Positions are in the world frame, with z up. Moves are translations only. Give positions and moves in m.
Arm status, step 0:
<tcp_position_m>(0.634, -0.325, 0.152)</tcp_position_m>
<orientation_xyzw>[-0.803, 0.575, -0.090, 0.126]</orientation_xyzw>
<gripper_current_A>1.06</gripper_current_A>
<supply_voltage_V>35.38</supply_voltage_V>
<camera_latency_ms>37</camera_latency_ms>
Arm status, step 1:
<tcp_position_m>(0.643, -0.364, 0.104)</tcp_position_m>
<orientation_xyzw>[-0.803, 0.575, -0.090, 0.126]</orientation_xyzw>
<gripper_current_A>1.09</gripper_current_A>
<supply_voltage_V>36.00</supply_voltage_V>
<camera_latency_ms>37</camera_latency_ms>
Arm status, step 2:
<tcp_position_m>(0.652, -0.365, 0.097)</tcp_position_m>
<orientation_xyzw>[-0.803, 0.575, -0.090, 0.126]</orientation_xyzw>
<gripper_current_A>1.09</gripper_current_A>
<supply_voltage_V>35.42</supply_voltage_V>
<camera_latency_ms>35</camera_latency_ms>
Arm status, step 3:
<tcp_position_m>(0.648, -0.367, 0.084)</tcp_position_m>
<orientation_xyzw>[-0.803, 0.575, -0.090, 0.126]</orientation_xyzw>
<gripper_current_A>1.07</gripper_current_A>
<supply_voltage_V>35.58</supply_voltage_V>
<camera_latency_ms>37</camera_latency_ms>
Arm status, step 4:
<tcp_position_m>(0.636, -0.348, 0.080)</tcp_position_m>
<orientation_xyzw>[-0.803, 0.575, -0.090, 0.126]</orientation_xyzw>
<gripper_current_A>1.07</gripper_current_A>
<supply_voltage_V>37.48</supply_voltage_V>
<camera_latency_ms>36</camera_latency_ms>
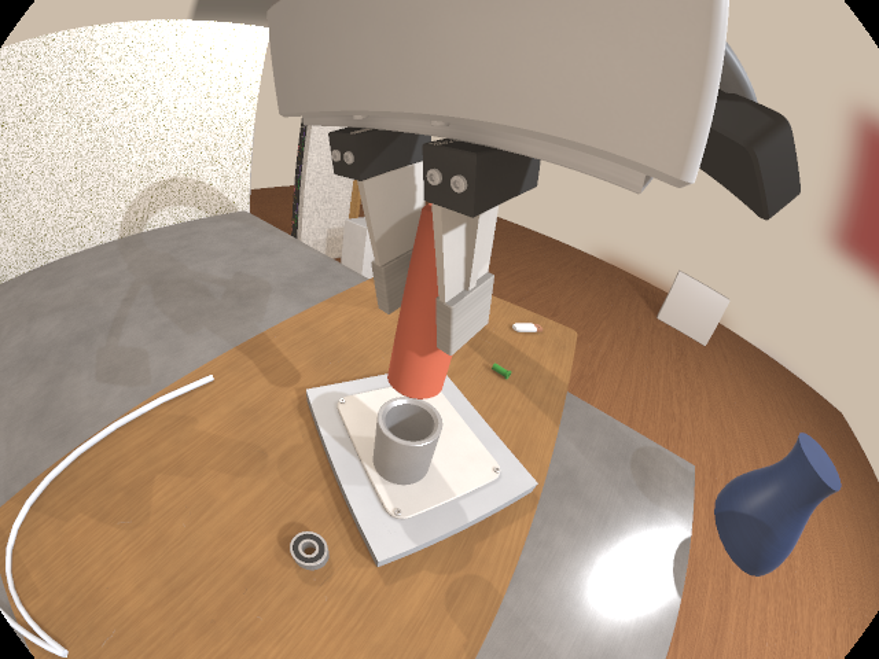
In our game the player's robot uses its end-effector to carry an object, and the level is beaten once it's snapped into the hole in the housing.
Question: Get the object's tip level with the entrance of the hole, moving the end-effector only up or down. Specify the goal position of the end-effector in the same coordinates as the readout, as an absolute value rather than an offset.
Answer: (0.636, -0.348, 0.049)
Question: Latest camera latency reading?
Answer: 36 ms
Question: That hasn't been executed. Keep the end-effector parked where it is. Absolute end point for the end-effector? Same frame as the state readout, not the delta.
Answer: (0.636, -0.348, 0.080)
